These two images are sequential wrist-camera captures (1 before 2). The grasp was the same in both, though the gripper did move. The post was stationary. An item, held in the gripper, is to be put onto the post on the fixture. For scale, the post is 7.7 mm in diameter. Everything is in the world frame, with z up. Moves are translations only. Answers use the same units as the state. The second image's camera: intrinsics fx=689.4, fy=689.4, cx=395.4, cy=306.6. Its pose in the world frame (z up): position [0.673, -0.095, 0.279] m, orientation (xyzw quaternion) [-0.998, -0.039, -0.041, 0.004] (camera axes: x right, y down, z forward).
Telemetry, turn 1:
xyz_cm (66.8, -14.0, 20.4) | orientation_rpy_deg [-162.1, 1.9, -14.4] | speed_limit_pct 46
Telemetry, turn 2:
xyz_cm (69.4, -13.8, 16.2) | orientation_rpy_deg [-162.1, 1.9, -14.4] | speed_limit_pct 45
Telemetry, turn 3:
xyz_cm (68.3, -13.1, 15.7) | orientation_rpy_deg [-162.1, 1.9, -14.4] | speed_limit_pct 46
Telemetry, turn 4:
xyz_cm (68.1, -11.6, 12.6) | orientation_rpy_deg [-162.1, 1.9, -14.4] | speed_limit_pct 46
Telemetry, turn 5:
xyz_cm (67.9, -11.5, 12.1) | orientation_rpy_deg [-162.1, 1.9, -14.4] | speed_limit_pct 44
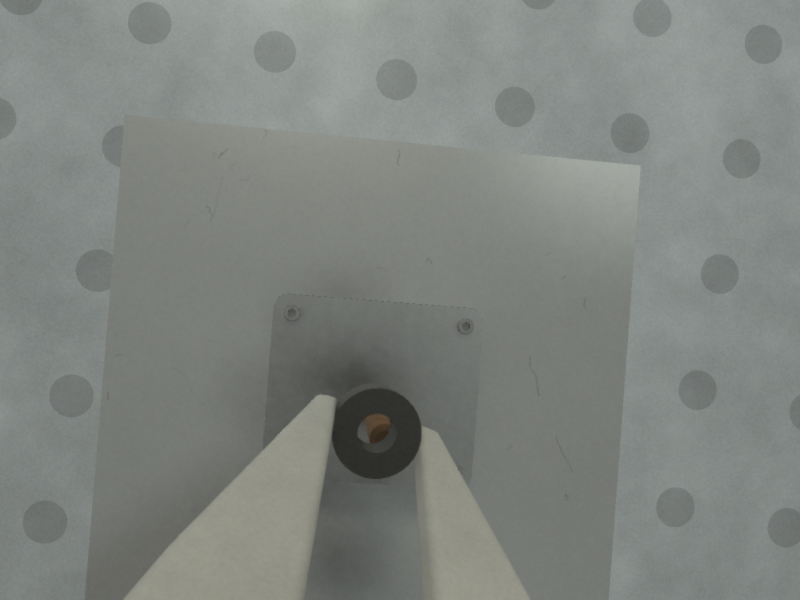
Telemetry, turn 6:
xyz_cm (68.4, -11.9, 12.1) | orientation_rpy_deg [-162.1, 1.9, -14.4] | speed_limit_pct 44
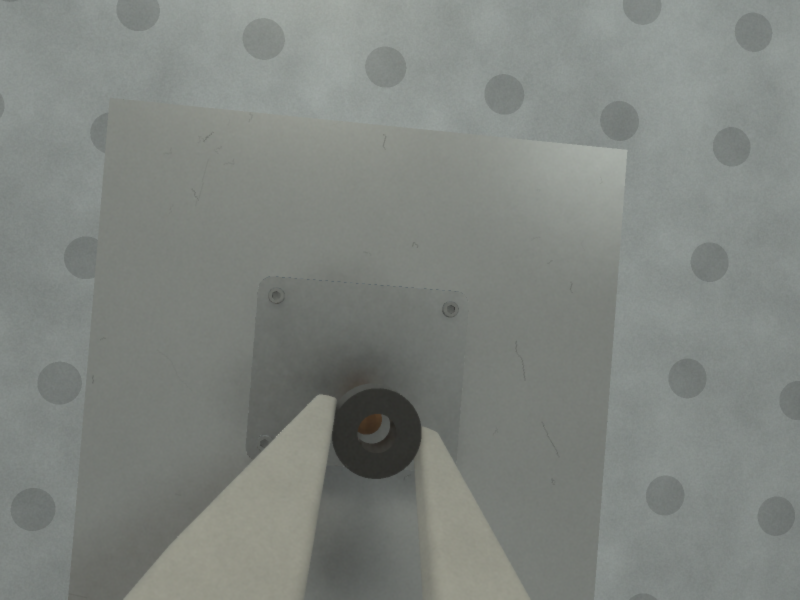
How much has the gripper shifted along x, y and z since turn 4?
(0.3, -0.3, -0.5)

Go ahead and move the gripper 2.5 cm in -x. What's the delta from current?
(-2.5, 0.0, 0.0)

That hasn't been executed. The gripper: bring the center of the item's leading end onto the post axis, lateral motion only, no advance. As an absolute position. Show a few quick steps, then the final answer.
Now at (68.4, -11.9, 12.1)
Move by (-0.1, -0.1, 0.0)
x: 68.4 - 0.1 = 68.3
y: -11.9 - 0.1 = -12.0
z: 12.1 + 0.0 = 12.1
So: (68.3, -12.0, 12.1)
